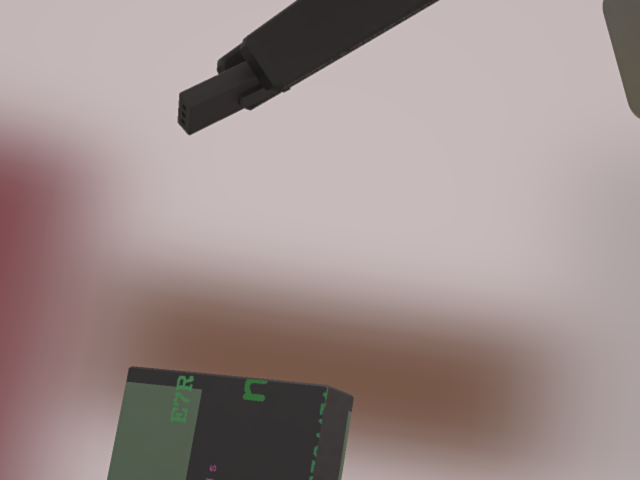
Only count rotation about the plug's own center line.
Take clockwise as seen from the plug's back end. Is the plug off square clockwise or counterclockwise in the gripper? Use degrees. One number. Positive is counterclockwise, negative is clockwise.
-29

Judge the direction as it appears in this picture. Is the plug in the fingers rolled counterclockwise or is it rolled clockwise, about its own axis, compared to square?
Counterclockwise

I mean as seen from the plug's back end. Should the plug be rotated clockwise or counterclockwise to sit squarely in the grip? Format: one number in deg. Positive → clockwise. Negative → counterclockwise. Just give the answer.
-29

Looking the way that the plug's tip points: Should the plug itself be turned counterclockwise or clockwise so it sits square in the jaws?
Counterclockwise
